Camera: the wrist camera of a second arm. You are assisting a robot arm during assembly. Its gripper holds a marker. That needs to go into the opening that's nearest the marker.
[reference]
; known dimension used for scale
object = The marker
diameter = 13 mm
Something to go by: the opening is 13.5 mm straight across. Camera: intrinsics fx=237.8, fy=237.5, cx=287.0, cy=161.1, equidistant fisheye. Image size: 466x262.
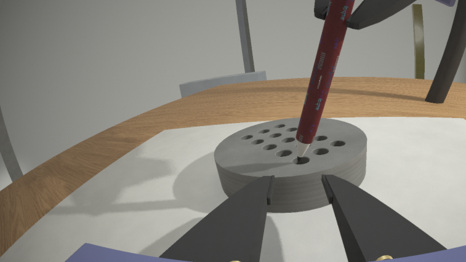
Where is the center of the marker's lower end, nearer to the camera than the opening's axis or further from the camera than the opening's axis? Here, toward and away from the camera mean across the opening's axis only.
Nearer
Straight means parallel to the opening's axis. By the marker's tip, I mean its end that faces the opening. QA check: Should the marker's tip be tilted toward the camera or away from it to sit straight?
The tip should be tilted 14° toward the camera.
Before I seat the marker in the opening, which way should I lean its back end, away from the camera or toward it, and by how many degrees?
Away from the camera, by 14 degrees.
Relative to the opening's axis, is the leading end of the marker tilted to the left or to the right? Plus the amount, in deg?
Left, 17°
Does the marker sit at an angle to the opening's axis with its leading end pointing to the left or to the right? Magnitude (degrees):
Left, 17°
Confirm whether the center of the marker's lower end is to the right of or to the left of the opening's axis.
Left
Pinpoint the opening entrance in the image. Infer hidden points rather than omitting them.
[300, 160]
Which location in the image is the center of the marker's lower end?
[298, 160]
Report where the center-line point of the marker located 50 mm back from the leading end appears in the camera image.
[315, 101]
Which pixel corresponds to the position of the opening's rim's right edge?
[309, 159]
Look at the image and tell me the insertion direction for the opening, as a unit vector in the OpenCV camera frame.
[0.11, 0.89, 0.44]
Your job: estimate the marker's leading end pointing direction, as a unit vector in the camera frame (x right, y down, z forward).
[-0.19, 0.75, 0.63]
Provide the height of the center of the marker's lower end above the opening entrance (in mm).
1.1 mm
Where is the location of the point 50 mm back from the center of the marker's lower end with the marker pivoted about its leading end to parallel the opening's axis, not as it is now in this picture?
[291, 94]
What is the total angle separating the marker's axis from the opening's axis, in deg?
22°
